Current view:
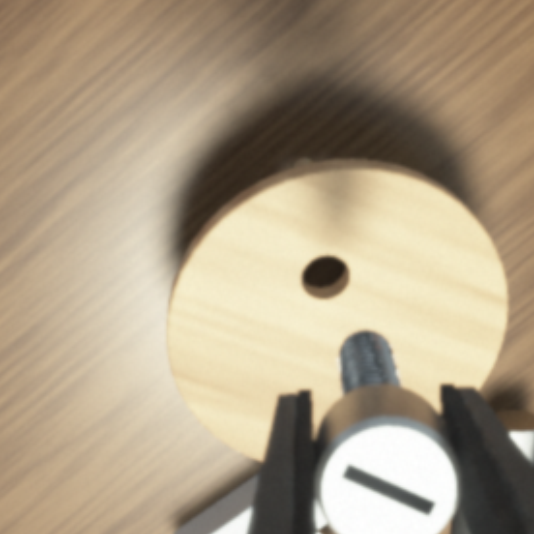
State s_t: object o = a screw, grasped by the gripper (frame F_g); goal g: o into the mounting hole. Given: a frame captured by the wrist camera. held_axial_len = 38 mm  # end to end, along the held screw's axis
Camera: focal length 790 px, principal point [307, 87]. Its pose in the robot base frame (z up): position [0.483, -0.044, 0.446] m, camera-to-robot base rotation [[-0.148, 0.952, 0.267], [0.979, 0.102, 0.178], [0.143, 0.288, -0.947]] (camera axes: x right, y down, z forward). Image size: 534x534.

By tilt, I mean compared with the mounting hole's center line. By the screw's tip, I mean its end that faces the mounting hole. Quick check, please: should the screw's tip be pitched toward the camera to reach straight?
Yes
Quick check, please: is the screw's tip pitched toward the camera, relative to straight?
No
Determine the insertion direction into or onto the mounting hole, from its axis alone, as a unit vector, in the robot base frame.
[0.00, 0.00, -1.00]
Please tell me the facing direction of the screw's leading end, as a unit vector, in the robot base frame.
[0.15, 0.16, -0.98]
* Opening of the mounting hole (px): [325, 277]
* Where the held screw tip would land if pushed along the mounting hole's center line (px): [341, 284]
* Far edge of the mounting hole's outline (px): [332, 298]
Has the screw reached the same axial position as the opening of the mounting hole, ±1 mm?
No
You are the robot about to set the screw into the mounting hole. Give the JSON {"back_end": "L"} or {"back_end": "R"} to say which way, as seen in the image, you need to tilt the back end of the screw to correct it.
{"back_end": "R"}
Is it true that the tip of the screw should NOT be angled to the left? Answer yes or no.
no
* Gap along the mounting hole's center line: 23.5 mm
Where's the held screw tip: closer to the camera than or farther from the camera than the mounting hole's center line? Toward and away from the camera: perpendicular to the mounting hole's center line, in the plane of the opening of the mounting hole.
Farther
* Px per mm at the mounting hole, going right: 4.9
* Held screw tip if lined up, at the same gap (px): [347, 346]
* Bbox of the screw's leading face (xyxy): [338, 328, 392, 380]
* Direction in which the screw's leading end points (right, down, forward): [-0.01, -0.12, 0.99]
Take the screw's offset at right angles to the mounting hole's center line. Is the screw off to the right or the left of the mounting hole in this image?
The right
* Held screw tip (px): [365, 354]
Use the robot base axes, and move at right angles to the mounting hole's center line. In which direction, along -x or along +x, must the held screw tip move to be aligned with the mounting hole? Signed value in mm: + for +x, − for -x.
-1.5
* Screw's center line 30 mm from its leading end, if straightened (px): [410, 483]
